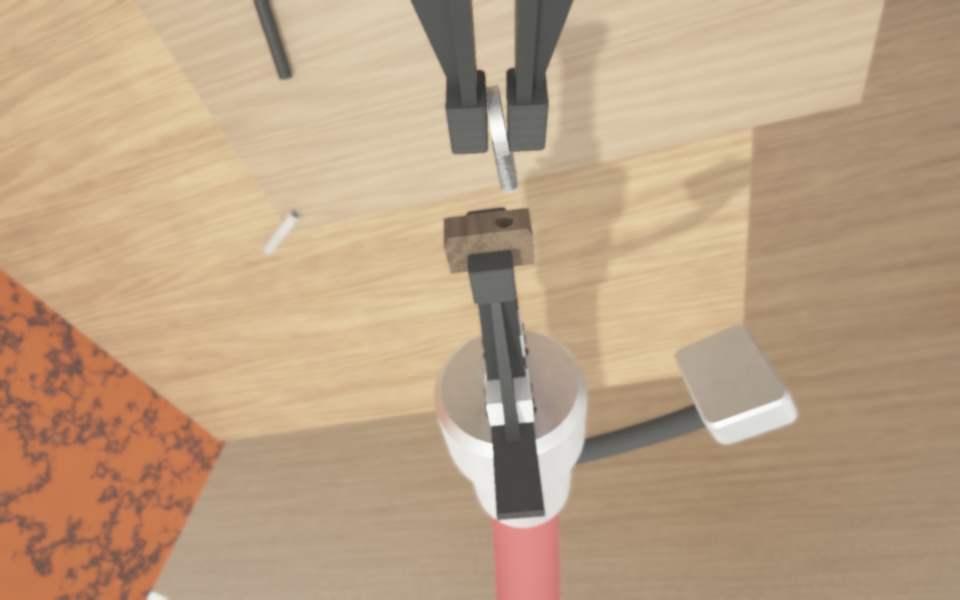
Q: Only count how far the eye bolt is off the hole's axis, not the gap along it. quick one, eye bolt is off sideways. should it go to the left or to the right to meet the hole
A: to the left

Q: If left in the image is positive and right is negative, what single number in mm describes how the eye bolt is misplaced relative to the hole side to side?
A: -2.9 mm

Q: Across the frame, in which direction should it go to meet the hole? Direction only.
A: left

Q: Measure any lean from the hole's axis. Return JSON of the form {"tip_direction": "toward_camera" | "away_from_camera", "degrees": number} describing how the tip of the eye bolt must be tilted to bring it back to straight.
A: {"tip_direction": "toward_camera", "degrees": 2.3}

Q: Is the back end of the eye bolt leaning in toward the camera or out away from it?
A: toward

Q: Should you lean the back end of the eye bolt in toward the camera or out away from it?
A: away

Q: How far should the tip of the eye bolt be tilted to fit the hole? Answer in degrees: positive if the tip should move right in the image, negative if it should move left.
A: -3.9°

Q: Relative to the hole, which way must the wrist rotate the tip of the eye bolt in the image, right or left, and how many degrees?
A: Left, 3.9 degrees

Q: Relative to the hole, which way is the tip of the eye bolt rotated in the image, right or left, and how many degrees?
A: Right, 3.9 degrees
